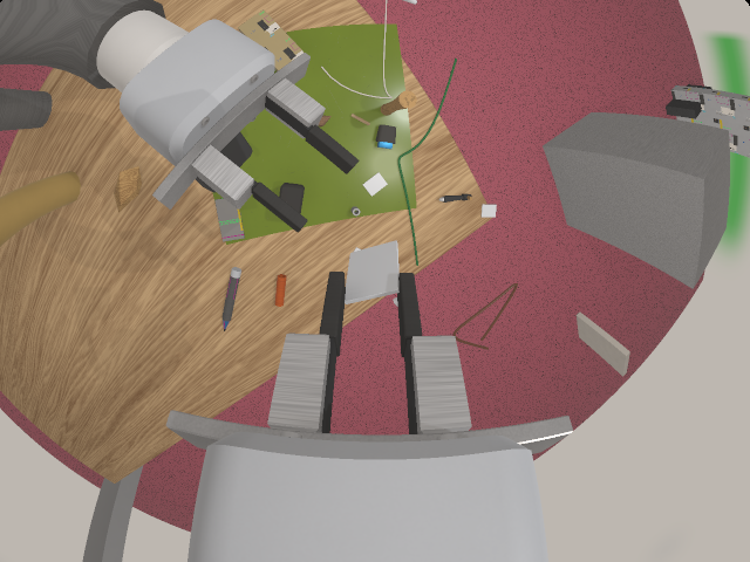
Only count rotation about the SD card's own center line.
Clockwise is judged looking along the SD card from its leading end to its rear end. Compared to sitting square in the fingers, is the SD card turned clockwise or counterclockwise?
Clockwise

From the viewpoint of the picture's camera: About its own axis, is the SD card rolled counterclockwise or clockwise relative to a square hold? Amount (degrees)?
Counterclockwise, 22°

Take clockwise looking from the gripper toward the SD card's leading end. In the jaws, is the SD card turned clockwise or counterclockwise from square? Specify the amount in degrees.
Counterclockwise, 22°

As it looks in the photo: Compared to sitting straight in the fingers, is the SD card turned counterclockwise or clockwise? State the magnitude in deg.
Counterclockwise, 22°
